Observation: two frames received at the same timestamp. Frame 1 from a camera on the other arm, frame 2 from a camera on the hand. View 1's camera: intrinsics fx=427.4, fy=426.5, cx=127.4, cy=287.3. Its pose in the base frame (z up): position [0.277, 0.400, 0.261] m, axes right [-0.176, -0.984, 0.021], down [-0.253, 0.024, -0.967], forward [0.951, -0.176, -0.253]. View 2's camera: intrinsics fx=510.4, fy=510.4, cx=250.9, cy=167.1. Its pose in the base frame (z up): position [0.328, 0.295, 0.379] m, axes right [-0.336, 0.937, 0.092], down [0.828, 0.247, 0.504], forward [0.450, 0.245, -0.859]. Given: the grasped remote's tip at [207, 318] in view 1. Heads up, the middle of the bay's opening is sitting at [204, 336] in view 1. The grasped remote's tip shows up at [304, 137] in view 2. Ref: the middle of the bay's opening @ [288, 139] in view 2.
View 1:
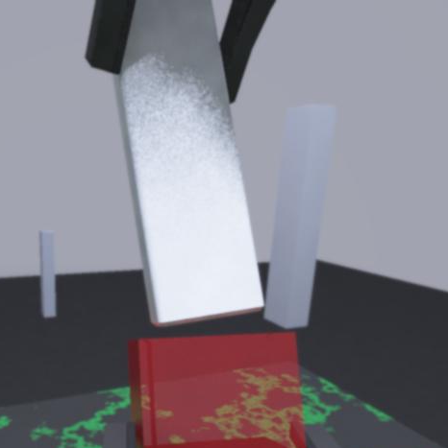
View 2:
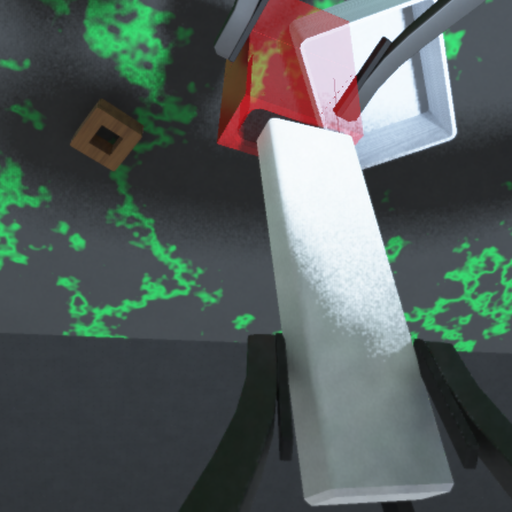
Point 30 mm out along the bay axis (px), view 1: [198, 245]
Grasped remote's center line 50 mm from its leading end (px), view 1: [180, 158]
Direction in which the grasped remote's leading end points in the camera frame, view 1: [0.15, 0.99, -0.04]
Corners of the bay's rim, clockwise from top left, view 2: [253, 108], [344, 139], [320, 166], [234, 139]
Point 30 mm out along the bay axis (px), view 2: [289, 206]
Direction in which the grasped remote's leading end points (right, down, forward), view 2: [-0.09, -0.77, 0.63]
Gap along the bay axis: 5 mm
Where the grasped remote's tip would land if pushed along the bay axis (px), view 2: [303, 126]
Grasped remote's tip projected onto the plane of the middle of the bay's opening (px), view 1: [208, 336]
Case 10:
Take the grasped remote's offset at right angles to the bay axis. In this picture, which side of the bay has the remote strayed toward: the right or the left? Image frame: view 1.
It has strayed toward the right.
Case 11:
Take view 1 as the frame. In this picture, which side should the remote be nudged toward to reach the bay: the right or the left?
It should be nudged toward the left.
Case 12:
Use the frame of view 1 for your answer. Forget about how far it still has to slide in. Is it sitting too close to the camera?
Yes
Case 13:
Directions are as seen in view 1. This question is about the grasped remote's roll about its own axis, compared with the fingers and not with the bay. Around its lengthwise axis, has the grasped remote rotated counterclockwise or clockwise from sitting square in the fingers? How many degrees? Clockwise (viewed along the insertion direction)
Clockwise, 21 degrees
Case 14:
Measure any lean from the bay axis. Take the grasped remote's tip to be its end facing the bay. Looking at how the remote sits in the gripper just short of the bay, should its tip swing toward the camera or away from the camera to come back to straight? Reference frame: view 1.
Its tip should swing 6° toward the camera.
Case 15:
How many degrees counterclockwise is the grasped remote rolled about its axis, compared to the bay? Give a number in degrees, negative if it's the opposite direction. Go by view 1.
1
